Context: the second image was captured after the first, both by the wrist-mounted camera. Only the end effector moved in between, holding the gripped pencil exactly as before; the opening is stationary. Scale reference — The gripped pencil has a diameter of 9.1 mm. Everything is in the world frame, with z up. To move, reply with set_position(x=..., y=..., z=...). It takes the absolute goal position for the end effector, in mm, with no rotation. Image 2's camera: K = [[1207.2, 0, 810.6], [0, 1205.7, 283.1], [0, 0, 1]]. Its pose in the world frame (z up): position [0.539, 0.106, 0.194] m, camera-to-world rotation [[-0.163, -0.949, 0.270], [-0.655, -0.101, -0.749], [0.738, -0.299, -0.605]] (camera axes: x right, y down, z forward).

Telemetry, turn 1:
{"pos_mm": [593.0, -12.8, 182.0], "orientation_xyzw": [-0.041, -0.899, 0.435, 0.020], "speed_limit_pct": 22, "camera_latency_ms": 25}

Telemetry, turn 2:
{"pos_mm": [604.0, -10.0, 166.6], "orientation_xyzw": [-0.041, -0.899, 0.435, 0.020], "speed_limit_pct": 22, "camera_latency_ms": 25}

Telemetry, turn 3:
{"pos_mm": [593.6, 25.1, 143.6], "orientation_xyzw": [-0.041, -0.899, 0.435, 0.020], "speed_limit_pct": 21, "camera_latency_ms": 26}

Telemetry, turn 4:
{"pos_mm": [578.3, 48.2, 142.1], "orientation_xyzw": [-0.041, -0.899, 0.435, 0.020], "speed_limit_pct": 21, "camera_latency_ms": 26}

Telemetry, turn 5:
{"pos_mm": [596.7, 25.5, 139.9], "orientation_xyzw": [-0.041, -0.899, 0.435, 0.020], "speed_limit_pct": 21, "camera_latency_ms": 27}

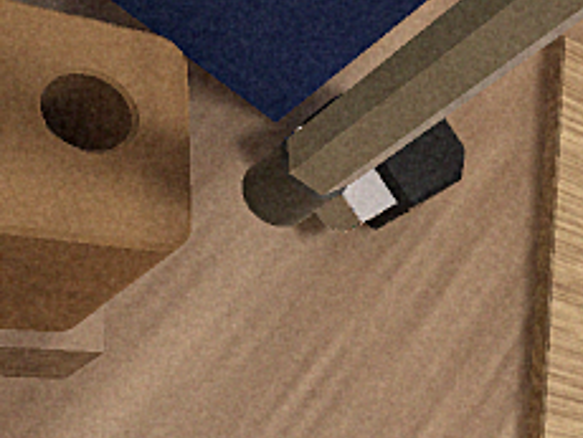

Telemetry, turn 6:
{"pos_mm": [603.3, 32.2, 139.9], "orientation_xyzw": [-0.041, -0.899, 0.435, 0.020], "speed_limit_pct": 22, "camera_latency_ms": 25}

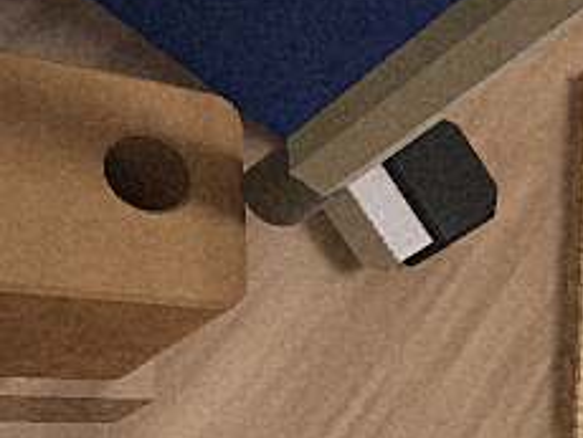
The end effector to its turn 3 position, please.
set_position(x=593.6, y=25.1, z=143.6)
